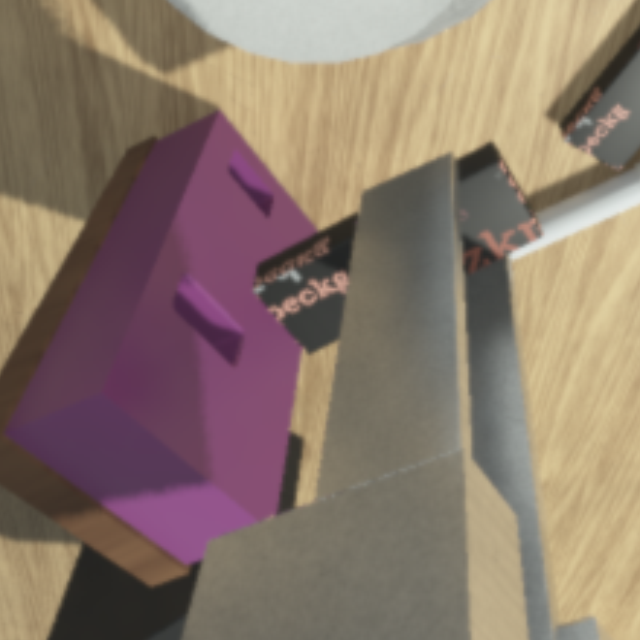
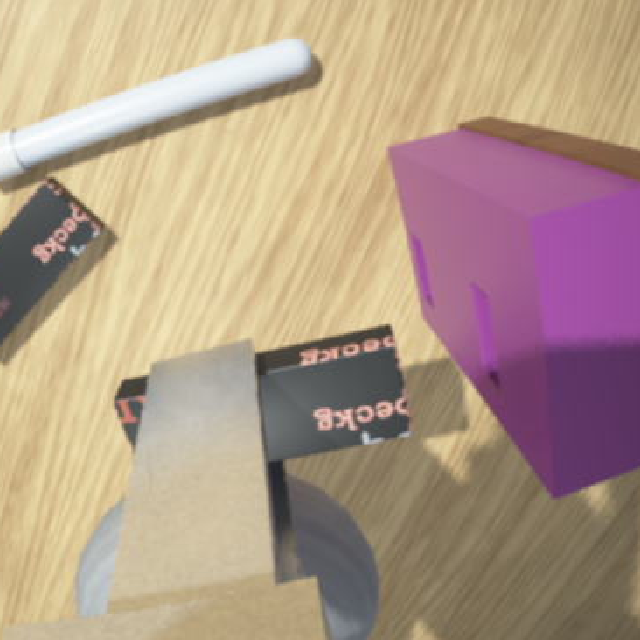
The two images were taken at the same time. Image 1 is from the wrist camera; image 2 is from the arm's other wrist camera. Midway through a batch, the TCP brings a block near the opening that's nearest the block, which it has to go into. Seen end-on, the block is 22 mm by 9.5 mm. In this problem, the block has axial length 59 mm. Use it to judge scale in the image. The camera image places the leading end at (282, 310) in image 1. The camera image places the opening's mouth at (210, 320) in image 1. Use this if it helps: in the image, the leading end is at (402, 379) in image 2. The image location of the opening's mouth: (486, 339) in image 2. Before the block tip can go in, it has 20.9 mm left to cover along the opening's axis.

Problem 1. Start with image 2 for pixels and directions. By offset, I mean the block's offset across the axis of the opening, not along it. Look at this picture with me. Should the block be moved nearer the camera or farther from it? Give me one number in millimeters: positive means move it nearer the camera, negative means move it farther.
-6.1 mm
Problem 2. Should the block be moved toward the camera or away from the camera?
away from the camera
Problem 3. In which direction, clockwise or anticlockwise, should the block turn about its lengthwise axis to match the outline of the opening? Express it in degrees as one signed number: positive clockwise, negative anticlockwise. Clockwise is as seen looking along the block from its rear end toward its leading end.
-3
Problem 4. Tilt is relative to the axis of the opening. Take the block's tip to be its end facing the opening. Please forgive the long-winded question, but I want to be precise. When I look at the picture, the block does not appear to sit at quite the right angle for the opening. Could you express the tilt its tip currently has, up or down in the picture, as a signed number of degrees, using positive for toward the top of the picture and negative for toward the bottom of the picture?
-3°
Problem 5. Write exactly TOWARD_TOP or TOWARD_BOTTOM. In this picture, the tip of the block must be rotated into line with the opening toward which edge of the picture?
TOWARD_TOP
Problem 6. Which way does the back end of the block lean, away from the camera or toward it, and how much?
Away from the camera, 6 degrees.
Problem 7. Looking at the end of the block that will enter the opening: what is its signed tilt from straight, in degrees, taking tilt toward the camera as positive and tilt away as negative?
6°
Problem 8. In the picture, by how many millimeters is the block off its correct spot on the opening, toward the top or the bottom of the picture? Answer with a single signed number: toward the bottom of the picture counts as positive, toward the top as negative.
+3.2 mm
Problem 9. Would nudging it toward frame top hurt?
No
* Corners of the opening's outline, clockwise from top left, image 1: (185, 273), (243, 332), (235, 366), (173, 306)
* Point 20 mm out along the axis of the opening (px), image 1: (283, 289)
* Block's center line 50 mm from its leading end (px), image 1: (483, 206)
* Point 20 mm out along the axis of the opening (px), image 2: (399, 364)
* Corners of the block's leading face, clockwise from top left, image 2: (391, 325), (396, 344), (412, 432), (407, 410)
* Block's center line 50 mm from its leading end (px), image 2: (169, 425)
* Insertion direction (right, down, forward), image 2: [0.96, -0.26, -0.11]
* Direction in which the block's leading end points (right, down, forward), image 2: [0.95, -0.22, -0.22]
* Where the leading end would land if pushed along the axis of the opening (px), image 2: (497, 351)
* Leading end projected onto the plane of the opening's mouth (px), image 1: (203, 343)
